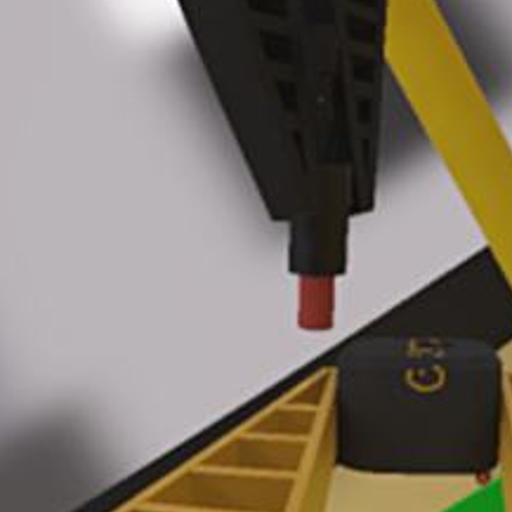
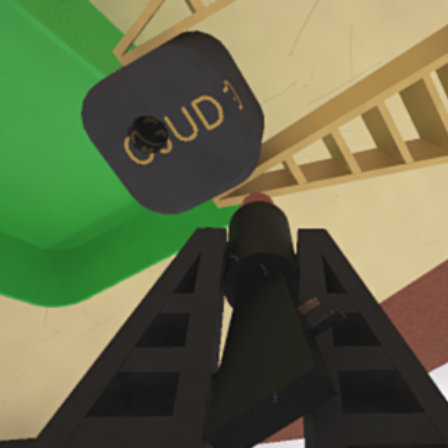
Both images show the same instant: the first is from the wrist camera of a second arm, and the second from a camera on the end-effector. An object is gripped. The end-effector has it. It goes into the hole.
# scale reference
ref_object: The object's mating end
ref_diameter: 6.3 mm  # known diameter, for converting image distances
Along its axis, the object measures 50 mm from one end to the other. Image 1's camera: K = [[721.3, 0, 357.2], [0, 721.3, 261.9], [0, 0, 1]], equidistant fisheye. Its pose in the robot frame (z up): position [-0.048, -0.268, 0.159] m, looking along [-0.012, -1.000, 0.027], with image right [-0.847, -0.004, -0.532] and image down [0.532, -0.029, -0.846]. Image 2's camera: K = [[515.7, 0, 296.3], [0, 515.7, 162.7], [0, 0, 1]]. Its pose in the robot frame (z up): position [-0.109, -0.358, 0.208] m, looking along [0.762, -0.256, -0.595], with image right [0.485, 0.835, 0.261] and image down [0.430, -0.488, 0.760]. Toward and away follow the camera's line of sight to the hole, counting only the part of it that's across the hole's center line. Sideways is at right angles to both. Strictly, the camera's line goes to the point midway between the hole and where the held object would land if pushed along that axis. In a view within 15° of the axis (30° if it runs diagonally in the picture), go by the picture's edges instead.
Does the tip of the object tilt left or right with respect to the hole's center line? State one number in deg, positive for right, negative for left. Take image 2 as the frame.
-3

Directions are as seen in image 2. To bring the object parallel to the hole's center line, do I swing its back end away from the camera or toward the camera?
away

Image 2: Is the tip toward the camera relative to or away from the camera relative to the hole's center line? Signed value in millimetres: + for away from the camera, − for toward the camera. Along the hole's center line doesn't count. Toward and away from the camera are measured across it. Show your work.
Image 2: tip at x=257, y=208, hole at x=148, y=135
Image 1: tip at x=315, y=327, hole at x=433, y=344
Let g be the gap along the axis, d the offset away from image 2's camera, and s the offset to the right in image 2
s ≈ 23.1 mm
In image 2 it looks -1.4 mm out along the axis: 0.42 g + 0.87 d - 0.26 s = -1.4
In image 1 it looks 2.5 mm out along the axis: 0.99 g + 0.11 d - 0.08 s = 2.5
Solving: g = 4.0 mm, d = 3.4 mm
Answer: 3.4
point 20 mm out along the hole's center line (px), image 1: x=435, y=237
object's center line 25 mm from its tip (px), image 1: x=320, y=181
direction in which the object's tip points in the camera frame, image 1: [-0.04, 0.99, 0.16]
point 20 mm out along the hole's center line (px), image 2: x=111, y=181
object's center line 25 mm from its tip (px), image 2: x=261, y=275
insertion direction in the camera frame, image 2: [0.00, -0.38, 0.93]
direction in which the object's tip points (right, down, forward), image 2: [-0.10, -0.28, 0.95]
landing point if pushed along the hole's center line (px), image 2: x=259, y=197
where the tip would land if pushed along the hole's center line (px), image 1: x=315, y=351
